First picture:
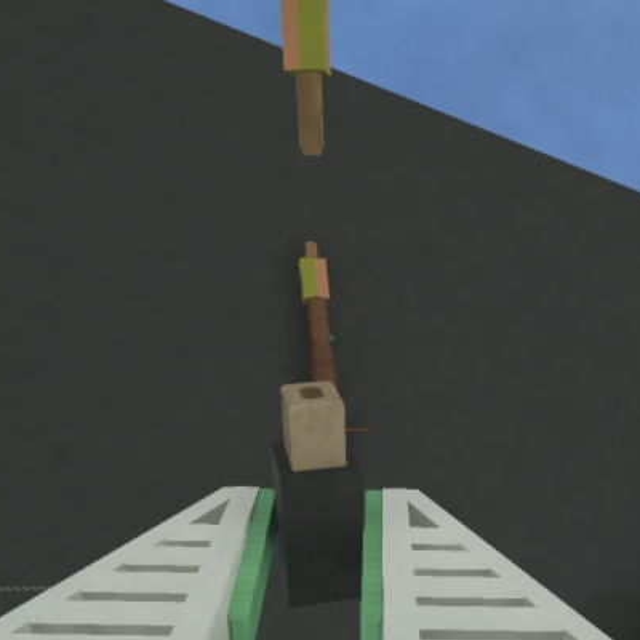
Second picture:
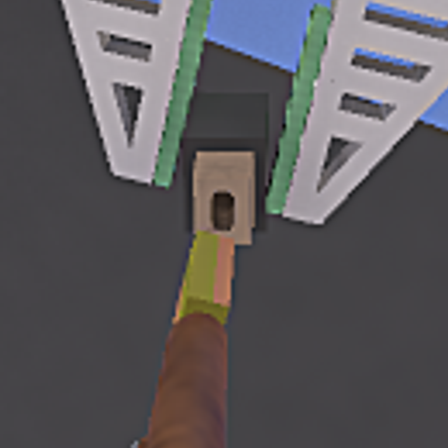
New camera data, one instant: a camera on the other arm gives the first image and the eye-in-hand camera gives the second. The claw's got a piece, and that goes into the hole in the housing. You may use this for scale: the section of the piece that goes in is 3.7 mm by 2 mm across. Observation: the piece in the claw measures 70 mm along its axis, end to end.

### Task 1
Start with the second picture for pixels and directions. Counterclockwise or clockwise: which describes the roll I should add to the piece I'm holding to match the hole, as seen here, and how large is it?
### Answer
Counterclockwise, 15°.
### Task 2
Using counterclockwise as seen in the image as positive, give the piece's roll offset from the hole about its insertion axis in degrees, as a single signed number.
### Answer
-15
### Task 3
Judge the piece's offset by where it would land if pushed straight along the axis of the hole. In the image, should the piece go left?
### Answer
No
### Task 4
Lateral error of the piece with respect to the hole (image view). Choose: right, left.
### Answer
Left
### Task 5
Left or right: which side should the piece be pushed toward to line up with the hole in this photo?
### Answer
right
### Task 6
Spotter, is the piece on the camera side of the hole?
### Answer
Yes
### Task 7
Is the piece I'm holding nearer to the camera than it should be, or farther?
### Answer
It's nearer than it should be.
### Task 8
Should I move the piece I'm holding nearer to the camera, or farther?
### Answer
I should move it farther.
